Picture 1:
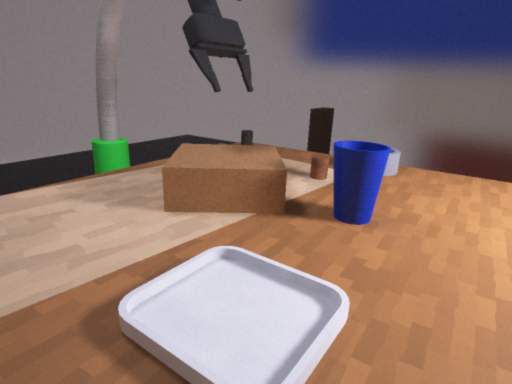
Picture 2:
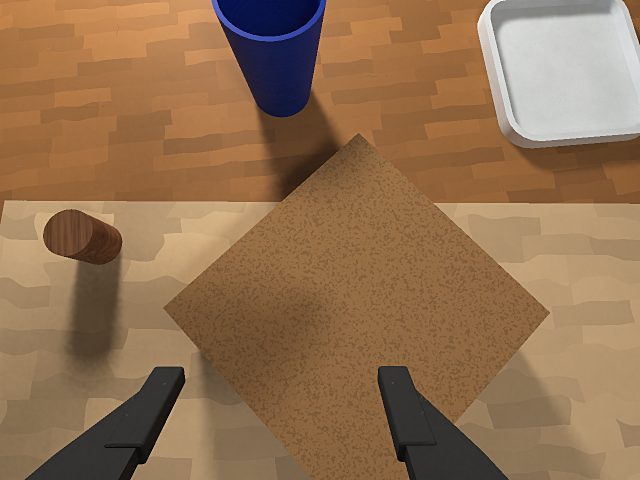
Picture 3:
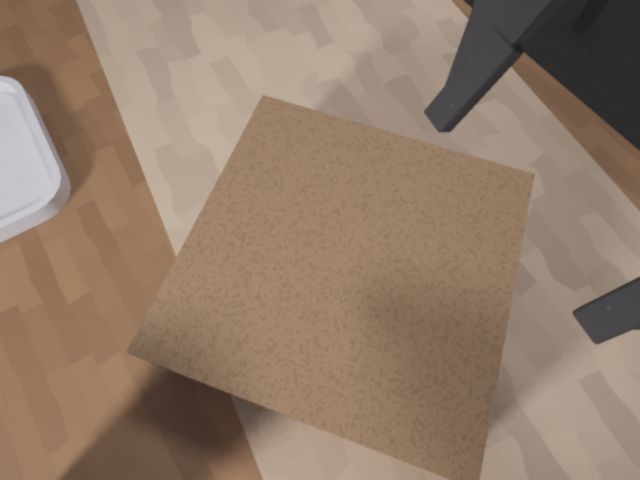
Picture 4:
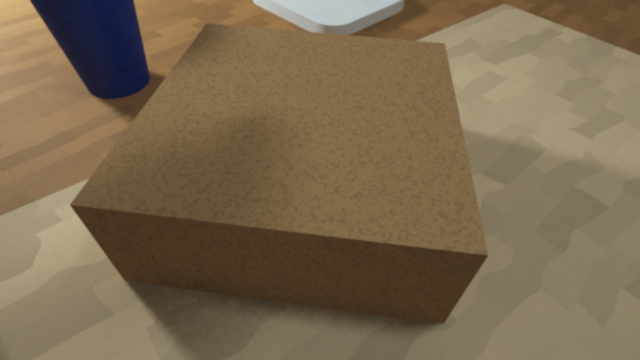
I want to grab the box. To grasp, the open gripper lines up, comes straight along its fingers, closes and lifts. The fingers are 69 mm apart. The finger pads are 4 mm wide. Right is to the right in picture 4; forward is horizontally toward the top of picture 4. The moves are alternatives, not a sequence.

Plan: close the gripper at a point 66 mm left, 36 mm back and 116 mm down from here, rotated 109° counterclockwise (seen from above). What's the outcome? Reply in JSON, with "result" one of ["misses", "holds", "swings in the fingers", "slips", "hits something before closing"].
{"result": "slips"}

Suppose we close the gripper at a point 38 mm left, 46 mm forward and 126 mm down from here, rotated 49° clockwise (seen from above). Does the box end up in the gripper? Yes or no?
No

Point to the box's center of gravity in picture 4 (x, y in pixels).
(304, 147)

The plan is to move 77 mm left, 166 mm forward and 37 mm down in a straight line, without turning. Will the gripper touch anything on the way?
No.
